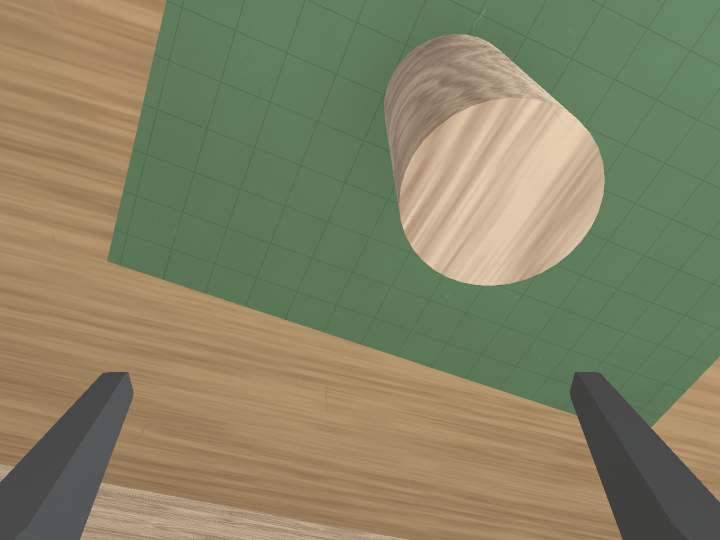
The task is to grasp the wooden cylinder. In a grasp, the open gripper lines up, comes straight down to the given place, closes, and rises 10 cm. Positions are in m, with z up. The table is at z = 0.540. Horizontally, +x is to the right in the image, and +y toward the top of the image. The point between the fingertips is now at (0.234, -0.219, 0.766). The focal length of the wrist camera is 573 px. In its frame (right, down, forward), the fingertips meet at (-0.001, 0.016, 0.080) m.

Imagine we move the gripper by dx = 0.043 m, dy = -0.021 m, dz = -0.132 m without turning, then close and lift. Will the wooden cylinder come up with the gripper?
No

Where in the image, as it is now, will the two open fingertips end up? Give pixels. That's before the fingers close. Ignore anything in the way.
(388, 171) and (561, 172)

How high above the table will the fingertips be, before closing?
0.094 m
